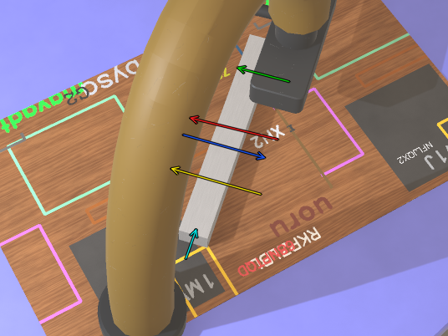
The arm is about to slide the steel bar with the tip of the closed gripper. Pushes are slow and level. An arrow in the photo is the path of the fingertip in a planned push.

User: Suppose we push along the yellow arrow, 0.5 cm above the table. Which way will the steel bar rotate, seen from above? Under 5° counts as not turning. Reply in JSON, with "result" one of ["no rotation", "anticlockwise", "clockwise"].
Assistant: {"result": "clockwise"}
